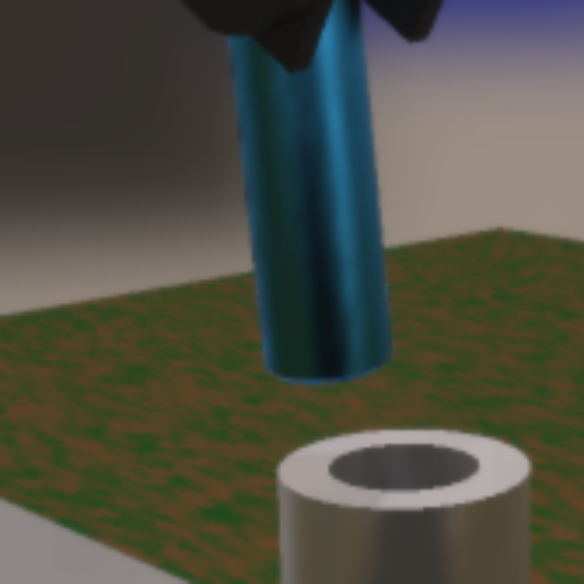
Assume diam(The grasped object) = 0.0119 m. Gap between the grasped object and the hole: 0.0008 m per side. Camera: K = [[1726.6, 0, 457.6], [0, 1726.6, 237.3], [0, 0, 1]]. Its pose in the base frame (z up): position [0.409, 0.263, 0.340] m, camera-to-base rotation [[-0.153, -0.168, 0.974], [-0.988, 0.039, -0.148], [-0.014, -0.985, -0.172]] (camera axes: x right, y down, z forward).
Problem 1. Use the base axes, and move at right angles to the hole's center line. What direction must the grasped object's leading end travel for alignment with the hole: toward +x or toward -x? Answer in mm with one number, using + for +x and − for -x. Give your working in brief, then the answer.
Move to the right ≈ 6.5 mm, along [-0.10, -1.00, 0.00]
Move further from the camera ≈ -7.3 mm, along [1.00, -0.10, 0.01]
x: 6.5 × -0.1 + -7.3 × 1.0 = -8.0 mm
Answer: -8.0
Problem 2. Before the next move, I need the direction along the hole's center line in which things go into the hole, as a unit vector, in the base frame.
[0.01, 0.00, -1.00]
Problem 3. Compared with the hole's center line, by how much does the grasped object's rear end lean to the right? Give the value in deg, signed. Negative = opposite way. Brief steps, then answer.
Tip at (329, 363)
20 mm back along its center line: (307, 150)
If it were straight, that would be at (324, 146)
The difference has a component of 16.0 px to the left
At about 11.27 px/mm, that's 16.0 / 11.27 = 1.4 mm
Its rear end leans asin(1.4 / 20) = 4° that way, so its tip points to the right
Answer: -4
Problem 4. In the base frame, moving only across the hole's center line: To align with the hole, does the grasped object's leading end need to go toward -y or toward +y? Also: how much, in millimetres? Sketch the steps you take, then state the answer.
Move to the right ≈ 6.5 mm, along [-0.10, -1.00, 0.00]
Move further from the camera ≈ -7.3 mm, along [1.00, -0.10, 0.01]
y: 6.5 × -1.0 + -7.3 × -0.1 = -5.8 mm
Answer: 5.8 mm -y
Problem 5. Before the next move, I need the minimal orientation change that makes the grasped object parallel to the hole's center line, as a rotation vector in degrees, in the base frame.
[5, 4, 0]
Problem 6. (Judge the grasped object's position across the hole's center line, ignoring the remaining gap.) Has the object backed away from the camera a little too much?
Yes
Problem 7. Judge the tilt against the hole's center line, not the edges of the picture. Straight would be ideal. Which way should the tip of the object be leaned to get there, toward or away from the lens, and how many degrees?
Toward the lens, 5°
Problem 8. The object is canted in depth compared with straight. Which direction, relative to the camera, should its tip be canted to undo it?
Toward the camera
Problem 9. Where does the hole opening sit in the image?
(404, 466)
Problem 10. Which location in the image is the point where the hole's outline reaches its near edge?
(406, 491)
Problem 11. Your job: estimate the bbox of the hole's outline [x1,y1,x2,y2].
[328, 443, 479, 491]
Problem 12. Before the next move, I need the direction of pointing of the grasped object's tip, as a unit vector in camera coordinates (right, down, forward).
[0.08, 0.96, 0.27]
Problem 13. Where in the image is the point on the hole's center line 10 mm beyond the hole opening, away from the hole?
(402, 356)
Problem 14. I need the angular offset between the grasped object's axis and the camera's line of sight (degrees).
71
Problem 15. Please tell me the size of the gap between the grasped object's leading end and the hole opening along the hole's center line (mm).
7.7
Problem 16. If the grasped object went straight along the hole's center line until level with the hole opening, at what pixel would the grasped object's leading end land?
(331, 443)
